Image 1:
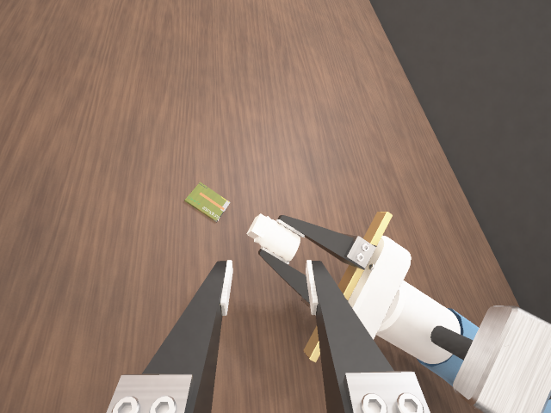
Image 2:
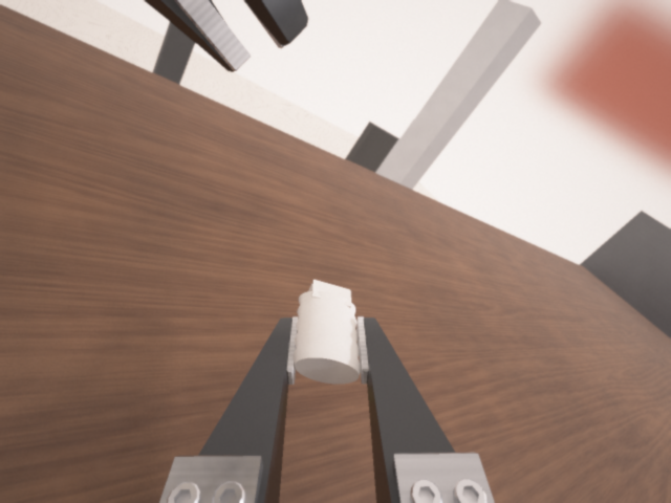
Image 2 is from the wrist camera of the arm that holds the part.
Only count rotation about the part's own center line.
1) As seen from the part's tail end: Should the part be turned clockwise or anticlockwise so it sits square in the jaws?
anticlockwise

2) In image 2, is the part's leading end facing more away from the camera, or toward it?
away

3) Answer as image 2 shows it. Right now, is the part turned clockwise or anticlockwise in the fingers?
clockwise

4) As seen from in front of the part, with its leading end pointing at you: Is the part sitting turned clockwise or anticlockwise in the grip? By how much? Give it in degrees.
anticlockwise, 20 degrees

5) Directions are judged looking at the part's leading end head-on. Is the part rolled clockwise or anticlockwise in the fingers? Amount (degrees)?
anticlockwise, 20 degrees
